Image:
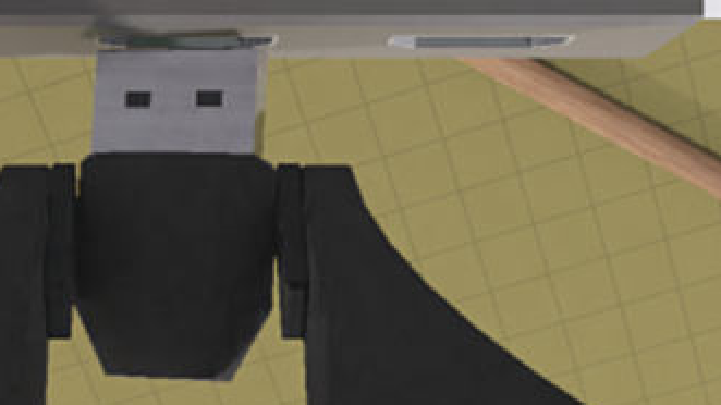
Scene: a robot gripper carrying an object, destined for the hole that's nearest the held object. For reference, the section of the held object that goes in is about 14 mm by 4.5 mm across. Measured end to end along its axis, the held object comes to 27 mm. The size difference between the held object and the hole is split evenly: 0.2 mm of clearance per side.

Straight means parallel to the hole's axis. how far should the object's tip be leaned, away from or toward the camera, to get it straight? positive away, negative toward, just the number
-2°
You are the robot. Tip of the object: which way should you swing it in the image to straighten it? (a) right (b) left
b
